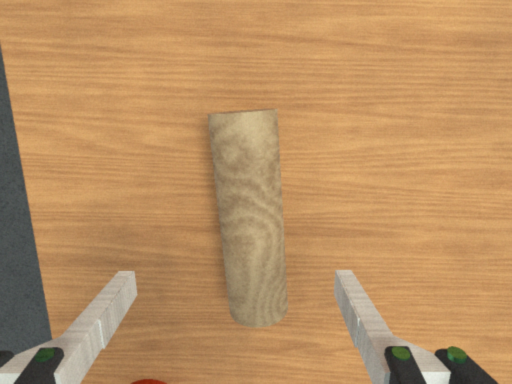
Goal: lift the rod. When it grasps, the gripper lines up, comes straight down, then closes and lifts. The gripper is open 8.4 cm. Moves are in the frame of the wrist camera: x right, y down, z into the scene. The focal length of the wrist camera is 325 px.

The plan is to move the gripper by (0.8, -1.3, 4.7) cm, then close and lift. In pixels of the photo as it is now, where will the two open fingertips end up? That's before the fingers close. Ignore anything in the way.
(180, 237) and (328, 236)

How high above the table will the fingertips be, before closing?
4.6 cm

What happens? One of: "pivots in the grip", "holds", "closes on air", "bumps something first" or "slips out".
closes on air
